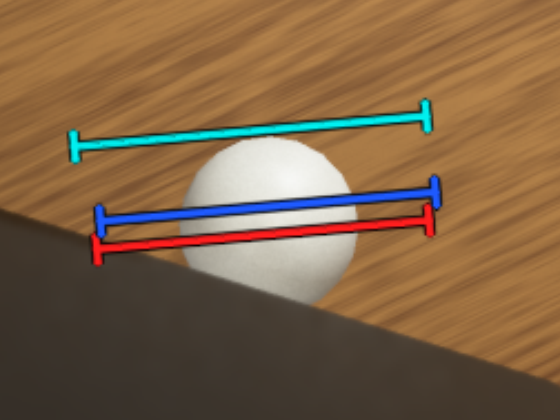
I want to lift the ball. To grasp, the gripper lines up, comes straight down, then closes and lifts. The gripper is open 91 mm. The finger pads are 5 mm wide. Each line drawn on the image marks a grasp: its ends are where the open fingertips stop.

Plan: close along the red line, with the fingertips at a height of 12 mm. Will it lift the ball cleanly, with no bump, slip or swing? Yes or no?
Yes
